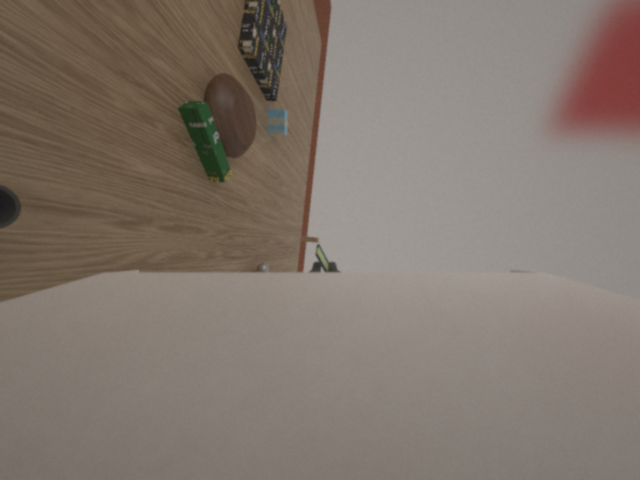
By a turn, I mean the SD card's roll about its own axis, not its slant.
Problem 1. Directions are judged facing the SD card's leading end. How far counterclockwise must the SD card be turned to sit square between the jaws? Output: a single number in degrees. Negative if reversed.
27.4
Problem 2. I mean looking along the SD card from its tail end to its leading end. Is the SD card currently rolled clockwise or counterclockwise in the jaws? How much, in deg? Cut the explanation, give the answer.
27.4° counterclockwise
